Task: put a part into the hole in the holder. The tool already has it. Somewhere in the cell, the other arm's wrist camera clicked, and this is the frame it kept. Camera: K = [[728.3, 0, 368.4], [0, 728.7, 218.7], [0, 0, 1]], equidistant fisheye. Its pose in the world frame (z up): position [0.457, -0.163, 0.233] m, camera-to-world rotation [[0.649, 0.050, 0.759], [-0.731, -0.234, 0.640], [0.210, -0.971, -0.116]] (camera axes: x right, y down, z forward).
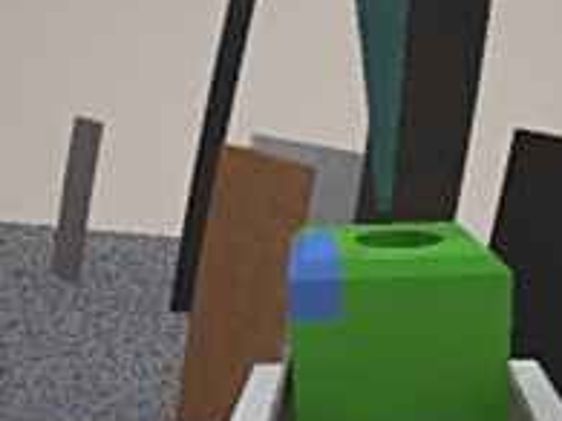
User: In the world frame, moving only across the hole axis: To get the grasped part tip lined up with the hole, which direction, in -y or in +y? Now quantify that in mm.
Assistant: 2.8 mm -y

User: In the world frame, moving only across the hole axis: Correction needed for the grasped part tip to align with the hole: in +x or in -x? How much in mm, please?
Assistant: 0.1 mm +x

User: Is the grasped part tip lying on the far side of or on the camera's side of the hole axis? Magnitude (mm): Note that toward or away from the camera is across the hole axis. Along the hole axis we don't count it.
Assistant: Can't tell exactly from this view: somewhere between 4.0 mm to the camera's side and 6.0 mm to the far side. I'd look again from closer, or from another side.

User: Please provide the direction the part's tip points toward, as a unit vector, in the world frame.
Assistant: [0.19, -0.13, -0.97]

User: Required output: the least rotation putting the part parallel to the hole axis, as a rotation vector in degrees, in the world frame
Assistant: [0, 0, 0]

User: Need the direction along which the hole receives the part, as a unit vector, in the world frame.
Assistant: [0.19, -0.13, -0.97]

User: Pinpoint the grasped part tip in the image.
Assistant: (384,208)

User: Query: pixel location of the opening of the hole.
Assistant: (398,238)

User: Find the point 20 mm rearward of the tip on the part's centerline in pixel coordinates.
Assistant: (382,83)

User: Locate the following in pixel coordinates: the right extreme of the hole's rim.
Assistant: (443,238)

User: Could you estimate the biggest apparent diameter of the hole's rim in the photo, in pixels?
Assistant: 90

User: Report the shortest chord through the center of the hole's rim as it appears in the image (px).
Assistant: 18

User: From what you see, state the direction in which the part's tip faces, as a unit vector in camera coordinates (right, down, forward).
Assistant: [0.02, 0.98, 0.17]

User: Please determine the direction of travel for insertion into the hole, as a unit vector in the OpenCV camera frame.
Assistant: [0.02, 0.98, 0.17]

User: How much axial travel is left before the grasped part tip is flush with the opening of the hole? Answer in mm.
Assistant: 4.6 mm

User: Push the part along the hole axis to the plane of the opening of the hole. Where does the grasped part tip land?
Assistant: (384,236)
